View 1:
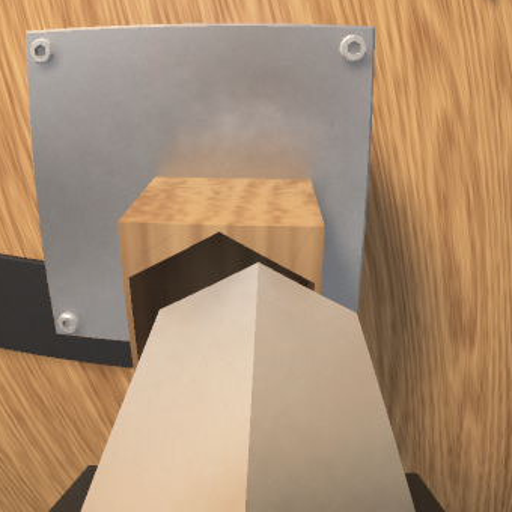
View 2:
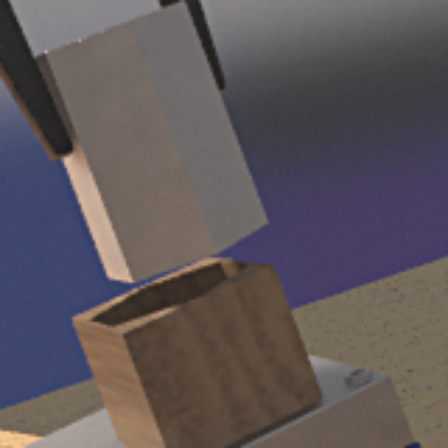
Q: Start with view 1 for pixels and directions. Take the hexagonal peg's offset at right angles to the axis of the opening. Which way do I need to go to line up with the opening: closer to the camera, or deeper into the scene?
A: Closer to the camera.
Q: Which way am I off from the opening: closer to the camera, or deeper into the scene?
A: Deeper into the scene.
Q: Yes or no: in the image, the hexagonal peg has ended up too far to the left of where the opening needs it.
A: No
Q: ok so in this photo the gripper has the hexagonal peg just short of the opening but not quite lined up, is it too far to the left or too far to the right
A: too far to the right
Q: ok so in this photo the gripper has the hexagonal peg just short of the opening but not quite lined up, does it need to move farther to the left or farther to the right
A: farther to the left
